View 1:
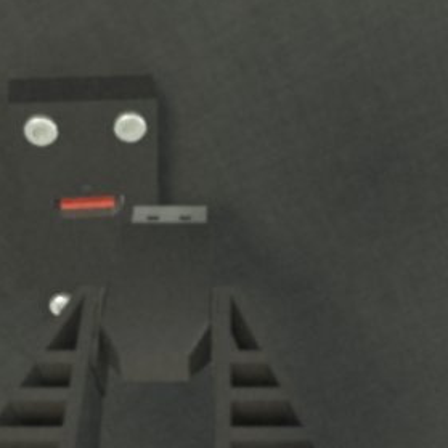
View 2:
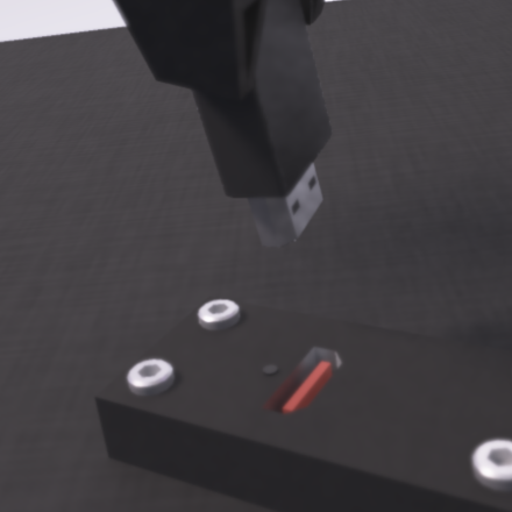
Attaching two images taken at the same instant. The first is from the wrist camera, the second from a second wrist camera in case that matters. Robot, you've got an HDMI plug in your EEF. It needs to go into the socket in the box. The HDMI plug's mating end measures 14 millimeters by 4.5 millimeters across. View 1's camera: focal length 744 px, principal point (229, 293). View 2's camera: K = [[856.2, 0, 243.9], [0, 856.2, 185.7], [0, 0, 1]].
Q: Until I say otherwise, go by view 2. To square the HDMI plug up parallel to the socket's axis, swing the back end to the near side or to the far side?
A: Far side
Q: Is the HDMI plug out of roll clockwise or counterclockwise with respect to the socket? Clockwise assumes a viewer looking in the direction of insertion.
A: Counterclockwise
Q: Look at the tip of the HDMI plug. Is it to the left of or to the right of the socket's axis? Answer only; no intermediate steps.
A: Right
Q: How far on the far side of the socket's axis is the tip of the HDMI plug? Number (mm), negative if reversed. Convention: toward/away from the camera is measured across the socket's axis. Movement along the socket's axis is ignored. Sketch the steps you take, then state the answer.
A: View 2: tip at (296, 219), socket at (306, 379)
View 1: tip at (171, 214), socket at (88, 207)
Let g be the gap along the axis, d the offset away from view 2's camera, and s the offset to the right in view 2
s ≈ 1.3 mm
In view 2 it looks 22.4 mm out along the axis: 0.83 g + 0.56 d = 22.4
In view 1 it looks 15.9 mm across the axis (right is positive): 0.86 d + 0.52 s = 15.9
Solving: g = 15.0 mm, d = 17.7 mm
=> 17.7
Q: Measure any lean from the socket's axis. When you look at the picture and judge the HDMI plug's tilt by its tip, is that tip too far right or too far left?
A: The tip is too far right.
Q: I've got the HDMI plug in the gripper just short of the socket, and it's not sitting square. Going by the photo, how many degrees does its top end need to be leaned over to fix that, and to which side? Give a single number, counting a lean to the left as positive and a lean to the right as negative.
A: -8°
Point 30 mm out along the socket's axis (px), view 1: (95, 303)
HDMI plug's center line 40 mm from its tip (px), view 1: (155, 359)
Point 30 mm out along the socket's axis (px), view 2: (280, 164)
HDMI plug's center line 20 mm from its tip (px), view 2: (261, 94)
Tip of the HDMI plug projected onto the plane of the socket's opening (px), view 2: (307, 310)
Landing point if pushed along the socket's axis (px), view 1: (162, 172)
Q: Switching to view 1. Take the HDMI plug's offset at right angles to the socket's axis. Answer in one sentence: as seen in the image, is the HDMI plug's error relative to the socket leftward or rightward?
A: Its error is rightward.
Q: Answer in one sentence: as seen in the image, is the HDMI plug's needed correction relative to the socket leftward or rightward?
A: Its needed correction is leftward.
